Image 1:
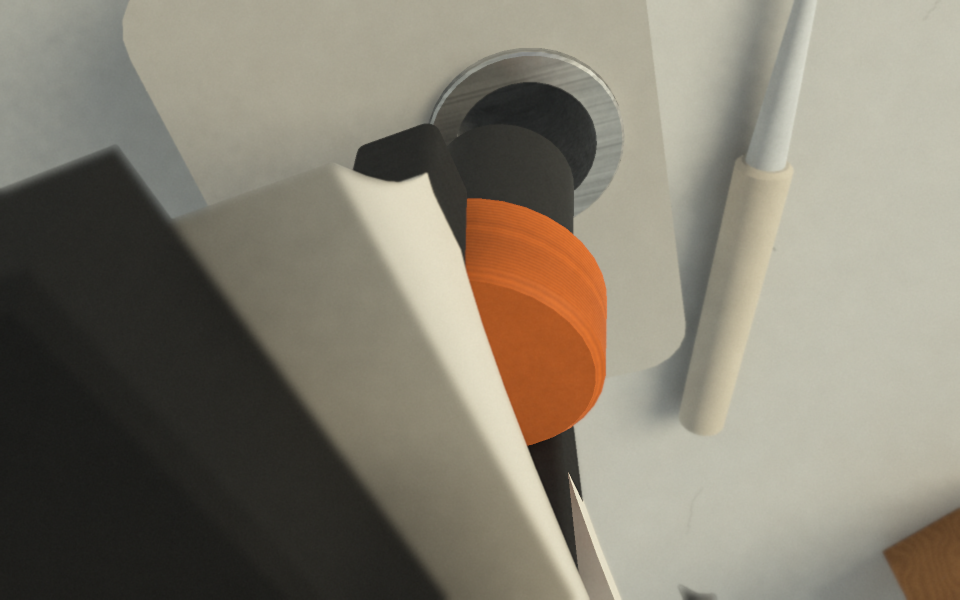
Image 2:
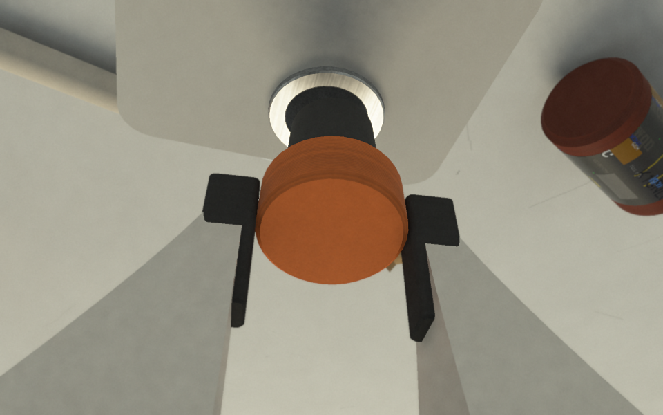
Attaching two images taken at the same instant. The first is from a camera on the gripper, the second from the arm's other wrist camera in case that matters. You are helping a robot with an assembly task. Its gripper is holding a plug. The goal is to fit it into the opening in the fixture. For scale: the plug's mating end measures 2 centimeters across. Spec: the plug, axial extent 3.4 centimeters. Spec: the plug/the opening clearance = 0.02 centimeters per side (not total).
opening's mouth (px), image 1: (526, 149)
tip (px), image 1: (503, 185)
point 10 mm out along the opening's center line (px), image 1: (532, 184)
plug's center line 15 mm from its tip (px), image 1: (490, 256)
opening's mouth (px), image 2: (326, 119)
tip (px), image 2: (331, 134)
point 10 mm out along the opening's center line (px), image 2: (325, 148)
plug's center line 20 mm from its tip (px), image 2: (331, 188)
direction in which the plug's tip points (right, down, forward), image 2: [0.00, -0.64, 0.77]
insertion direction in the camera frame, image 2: [0.01, -0.78, 0.63]
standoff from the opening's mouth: 9 mm
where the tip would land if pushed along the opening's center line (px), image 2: (332, 107)
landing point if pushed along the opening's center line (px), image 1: (499, 154)

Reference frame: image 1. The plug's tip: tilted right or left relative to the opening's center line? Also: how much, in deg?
11° right

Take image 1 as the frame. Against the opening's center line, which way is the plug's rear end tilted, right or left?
left

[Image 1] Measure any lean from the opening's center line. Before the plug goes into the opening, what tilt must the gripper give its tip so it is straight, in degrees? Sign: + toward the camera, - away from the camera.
-4°

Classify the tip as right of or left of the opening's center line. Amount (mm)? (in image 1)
4 mm left

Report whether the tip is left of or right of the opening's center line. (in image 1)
left

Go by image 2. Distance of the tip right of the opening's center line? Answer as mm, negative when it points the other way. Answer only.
1

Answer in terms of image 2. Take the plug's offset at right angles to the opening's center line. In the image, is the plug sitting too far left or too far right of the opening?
Right
